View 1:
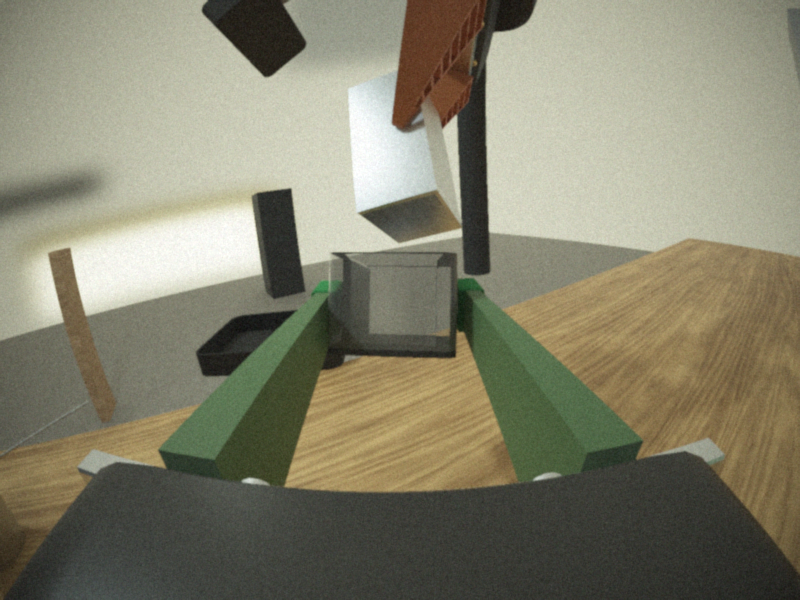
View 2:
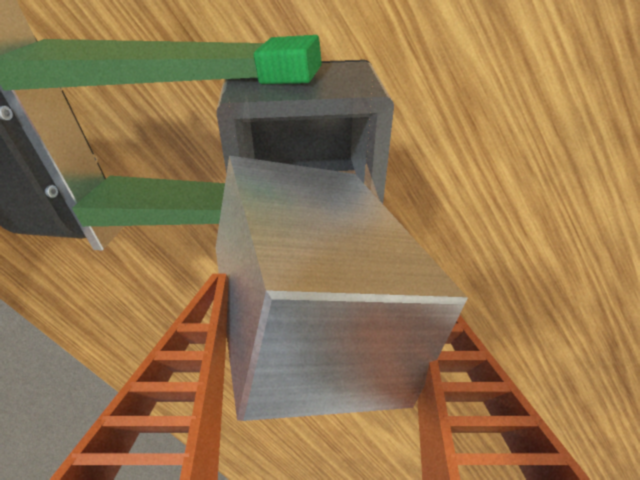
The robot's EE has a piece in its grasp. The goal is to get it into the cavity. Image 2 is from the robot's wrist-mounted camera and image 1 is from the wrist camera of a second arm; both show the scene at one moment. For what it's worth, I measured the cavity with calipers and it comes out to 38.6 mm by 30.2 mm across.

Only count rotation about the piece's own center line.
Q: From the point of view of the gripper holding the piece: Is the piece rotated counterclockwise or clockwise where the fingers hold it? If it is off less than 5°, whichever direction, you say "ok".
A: clockwise
